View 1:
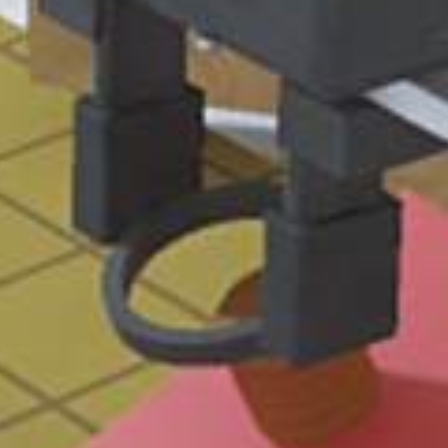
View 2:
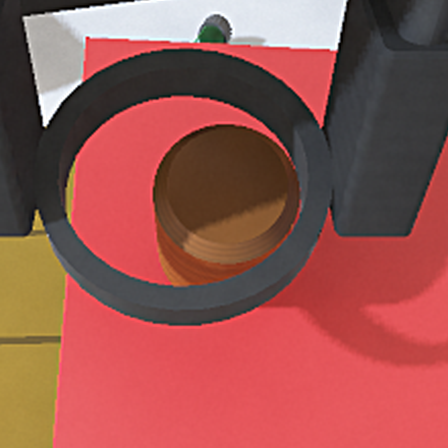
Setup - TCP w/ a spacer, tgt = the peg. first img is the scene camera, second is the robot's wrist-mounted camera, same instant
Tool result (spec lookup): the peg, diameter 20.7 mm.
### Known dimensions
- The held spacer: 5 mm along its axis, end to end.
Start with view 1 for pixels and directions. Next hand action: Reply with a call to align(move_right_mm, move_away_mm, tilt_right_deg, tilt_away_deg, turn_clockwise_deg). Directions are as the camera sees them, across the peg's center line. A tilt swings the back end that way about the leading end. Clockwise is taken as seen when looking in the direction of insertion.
align(4.9, -4.4, -6, -3, 0)
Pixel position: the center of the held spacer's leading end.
(229, 286)
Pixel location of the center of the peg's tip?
(272, 301)
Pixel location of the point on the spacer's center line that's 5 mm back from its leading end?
(221, 260)
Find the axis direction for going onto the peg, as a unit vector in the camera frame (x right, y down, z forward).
[0.36, 0.78, 0.52]
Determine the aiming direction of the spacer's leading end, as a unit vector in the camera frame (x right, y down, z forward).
[0.27, 0.84, 0.47]
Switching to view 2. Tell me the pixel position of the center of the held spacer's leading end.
(183, 195)
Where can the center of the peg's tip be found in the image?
(227, 185)
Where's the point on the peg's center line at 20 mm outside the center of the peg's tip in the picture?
(240, 90)
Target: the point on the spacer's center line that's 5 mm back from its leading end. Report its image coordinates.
(183, 171)
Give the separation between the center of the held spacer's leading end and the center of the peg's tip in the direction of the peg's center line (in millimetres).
2 mm
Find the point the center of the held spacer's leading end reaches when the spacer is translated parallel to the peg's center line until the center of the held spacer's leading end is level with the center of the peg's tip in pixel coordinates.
(183, 204)
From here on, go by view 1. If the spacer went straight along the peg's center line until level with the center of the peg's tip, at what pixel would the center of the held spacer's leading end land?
(234, 297)
